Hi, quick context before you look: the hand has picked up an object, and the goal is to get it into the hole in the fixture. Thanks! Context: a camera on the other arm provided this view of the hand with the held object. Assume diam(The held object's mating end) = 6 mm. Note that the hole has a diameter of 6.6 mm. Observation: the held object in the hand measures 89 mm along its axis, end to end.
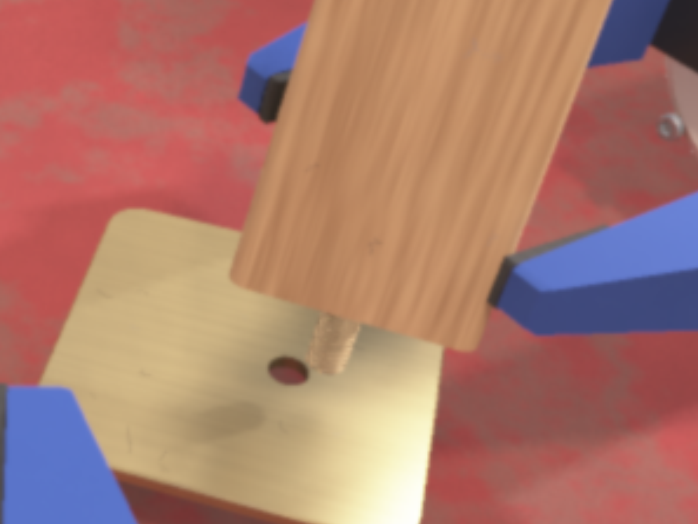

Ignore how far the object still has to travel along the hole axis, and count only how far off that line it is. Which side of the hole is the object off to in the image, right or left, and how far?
Right, 5.0 mm
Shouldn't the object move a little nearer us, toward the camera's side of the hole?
No
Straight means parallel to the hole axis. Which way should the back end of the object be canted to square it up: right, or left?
It should be canted left.
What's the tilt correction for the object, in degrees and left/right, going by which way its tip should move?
3° right
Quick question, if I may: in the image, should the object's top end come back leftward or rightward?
It should come back 3° leftward.
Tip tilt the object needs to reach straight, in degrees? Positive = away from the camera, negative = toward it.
+5°
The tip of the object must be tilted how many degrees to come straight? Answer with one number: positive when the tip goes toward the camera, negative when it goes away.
-5°
